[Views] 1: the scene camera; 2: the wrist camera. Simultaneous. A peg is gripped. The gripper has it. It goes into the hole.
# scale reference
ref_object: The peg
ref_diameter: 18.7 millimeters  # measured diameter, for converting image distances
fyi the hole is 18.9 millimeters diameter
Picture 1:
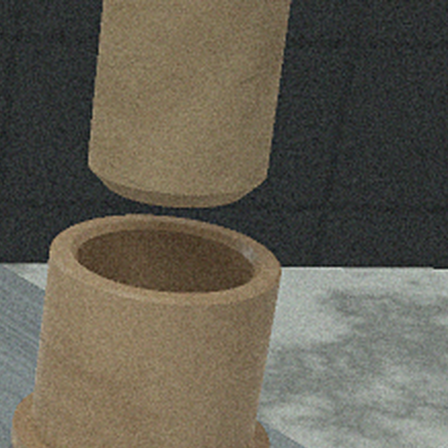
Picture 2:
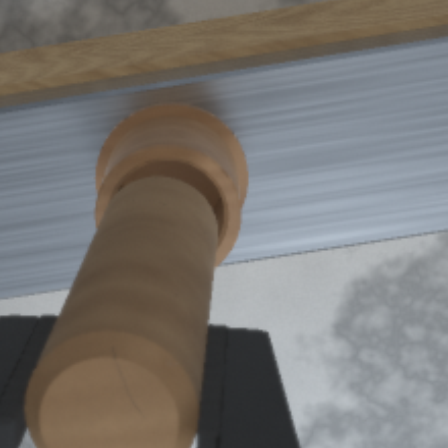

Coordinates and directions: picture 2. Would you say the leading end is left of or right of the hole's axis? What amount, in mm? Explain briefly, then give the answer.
Leading end at [160, 228], hole at [168, 216]
Gap along the axis ≈ 7.4 mm
Pushed straight in, it lands at [162, 213]
Its miss has a component of 5.9 px left
Scale that way ≈ 5.97 px/mm
Offset = 5.9 / 5.97 = 1.0 mm
Final answer: left, 1.0 mm
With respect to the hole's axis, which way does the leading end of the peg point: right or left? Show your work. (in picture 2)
Leading end at [160, 228]
50 mm back along its center line: [121, 376]
If it were straight, that would be at [142, 377]
The difference has a component of 21.8 px left
At about 8.78 px/mm, that's 21.8 / 8.78 = 2.5 mm
Its tail end leans asin(2.5 / 50) = 3° that way, so its leading end points right
Final answer: right
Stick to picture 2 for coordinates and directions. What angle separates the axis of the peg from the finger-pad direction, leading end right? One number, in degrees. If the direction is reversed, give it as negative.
0
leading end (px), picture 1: [174, 185]
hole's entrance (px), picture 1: [165, 255]
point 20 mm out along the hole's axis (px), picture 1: [192, 72]
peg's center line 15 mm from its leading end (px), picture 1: [191, 43]
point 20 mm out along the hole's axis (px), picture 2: [163, 260]
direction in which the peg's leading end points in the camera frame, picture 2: [0.05, -0.20, 0.98]
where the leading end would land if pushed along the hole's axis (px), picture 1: [165, 251]
